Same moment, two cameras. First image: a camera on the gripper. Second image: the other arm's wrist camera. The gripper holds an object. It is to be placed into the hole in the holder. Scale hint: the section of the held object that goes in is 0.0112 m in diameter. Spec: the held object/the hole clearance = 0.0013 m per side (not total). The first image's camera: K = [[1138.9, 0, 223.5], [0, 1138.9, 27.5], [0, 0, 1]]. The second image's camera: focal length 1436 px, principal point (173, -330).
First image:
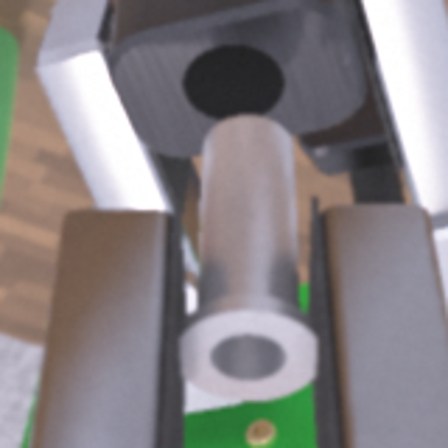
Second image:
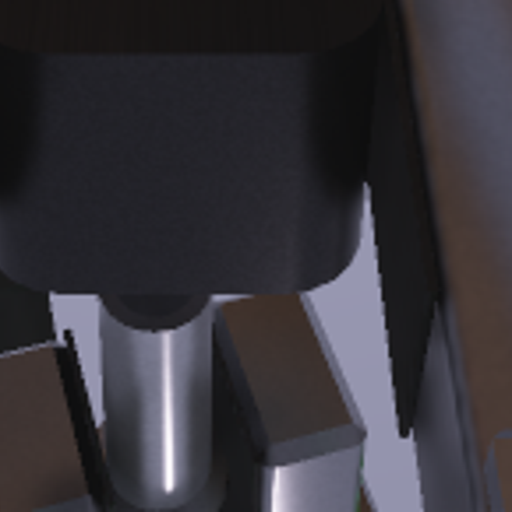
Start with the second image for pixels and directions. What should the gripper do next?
Shift the object 2.0 mm to the right. Then slide it straight in.
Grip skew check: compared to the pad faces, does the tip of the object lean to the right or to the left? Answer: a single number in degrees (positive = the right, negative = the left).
-0.8
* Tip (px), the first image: (248, 149)
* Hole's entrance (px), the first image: (233, 84)
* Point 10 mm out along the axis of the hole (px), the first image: (233, 135)
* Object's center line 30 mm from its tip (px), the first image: (248, 350)
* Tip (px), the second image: (155, 281)
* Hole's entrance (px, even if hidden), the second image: (175, 186)
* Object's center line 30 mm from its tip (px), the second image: (158, 466)
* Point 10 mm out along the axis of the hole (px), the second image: (175, 259)
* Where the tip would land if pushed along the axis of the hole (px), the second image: (154, 185)
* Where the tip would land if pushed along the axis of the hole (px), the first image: (247, 80)
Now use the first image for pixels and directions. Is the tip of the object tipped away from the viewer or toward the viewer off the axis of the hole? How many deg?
Away, 0.2°
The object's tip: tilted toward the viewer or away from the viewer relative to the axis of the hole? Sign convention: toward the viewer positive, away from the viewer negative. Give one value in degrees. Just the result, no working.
-0.2
